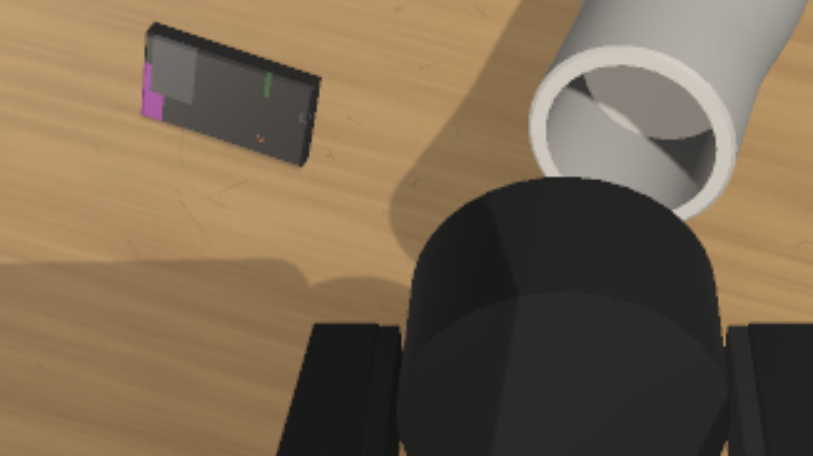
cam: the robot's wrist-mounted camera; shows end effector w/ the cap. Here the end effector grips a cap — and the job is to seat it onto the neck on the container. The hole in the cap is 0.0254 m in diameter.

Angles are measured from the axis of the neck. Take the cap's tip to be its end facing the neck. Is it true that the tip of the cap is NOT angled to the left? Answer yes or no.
no
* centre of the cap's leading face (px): [563, 299]
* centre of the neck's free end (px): [630, 142]
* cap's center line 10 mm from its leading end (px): [563, 367]
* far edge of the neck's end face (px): [598, 218]
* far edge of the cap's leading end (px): [520, 404]
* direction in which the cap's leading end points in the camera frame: [0.00, -0.62, 0.79]
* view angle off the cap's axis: 40.0°
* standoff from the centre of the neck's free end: 30.2 mm
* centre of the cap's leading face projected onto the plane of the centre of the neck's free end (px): [629, 143]
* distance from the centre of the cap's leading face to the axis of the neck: 0.1 mm
